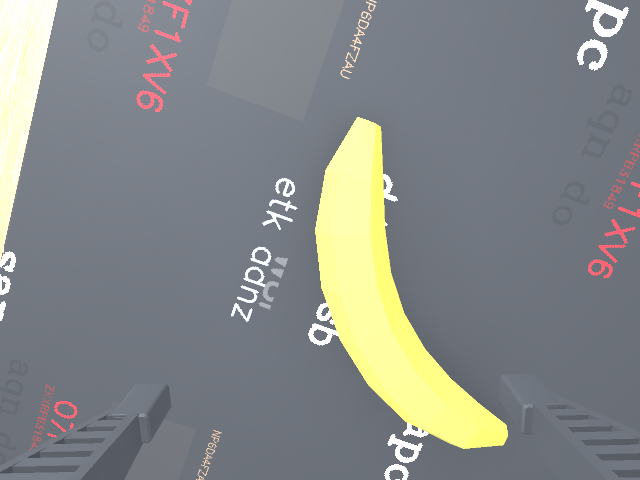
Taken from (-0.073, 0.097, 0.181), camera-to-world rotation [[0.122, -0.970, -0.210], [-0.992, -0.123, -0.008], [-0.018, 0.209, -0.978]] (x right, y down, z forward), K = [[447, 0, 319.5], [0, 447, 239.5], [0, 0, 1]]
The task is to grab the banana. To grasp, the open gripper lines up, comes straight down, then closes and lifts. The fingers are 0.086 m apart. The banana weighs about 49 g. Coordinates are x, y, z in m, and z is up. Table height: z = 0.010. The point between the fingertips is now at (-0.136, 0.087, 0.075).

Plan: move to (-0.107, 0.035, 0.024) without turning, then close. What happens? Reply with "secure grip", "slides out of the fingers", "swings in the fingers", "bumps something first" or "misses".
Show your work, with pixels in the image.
Open fingertips: (366, 264) and (606, 257)
Their height above the table: 0.014 m
Way in: a finger hits the banana at (364, 280).
Answer: bumps something first
